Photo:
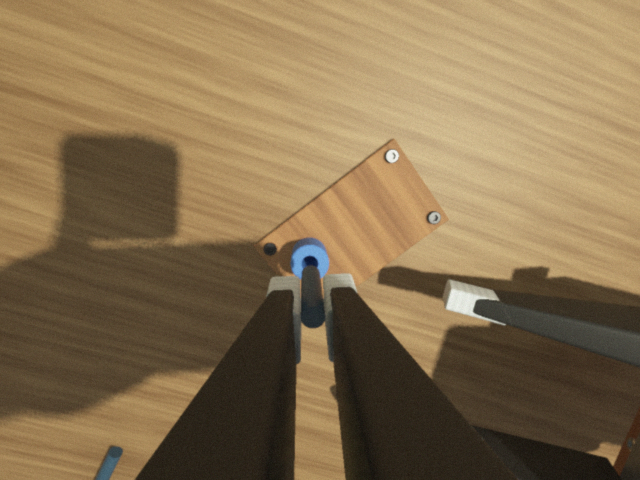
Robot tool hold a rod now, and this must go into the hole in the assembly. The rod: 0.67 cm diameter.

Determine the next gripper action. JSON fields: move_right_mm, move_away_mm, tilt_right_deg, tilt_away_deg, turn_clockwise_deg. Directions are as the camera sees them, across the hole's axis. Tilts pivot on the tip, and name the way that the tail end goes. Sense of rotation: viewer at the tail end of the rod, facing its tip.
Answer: {"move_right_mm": -0.1, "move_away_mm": 2.6, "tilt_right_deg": 0, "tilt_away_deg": -5, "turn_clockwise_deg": 0}
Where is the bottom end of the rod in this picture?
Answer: (310, 274)
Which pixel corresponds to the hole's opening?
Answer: (309, 263)
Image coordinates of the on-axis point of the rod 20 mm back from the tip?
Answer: (312, 300)
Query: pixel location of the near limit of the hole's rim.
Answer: (309, 255)
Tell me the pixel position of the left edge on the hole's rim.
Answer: (301, 264)
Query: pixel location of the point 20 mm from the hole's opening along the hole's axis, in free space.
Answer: (310, 279)
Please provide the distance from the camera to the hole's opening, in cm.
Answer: 14.1 cm
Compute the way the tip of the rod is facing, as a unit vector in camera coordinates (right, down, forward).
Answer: [-0.05, -0.28, 0.96]
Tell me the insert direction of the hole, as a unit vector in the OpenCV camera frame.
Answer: [-0.04, -0.21, 0.98]
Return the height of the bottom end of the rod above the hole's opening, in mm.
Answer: 22
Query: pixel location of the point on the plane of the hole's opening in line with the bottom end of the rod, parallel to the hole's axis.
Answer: (309, 257)
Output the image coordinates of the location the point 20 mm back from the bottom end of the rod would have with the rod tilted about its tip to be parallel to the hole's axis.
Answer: (311, 295)
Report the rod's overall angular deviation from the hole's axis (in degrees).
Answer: 5
